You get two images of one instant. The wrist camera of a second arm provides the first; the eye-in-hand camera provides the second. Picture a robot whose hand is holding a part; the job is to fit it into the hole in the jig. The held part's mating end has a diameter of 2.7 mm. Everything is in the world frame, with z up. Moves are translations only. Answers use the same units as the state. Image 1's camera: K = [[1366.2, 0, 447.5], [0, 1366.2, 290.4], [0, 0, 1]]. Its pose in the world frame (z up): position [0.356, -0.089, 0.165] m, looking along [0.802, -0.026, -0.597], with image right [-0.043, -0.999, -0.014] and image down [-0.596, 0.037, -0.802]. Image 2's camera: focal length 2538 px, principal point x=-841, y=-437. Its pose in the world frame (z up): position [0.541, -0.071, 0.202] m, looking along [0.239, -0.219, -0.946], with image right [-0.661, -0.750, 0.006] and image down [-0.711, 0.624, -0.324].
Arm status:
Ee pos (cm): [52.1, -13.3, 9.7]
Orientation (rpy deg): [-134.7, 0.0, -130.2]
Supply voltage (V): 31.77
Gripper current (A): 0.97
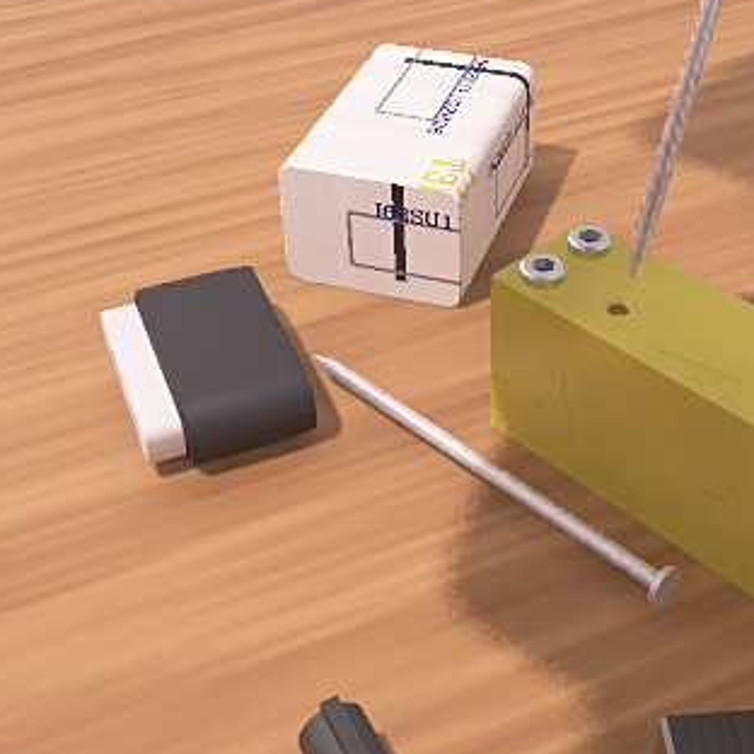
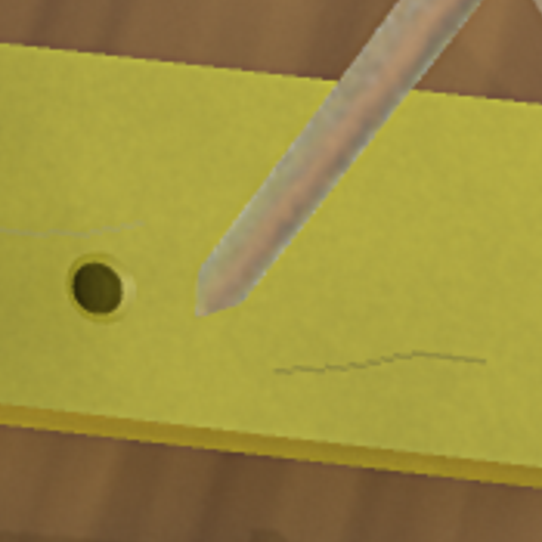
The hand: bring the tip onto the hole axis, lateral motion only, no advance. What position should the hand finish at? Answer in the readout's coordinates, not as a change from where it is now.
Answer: [52.4, -13.2, 9.7]
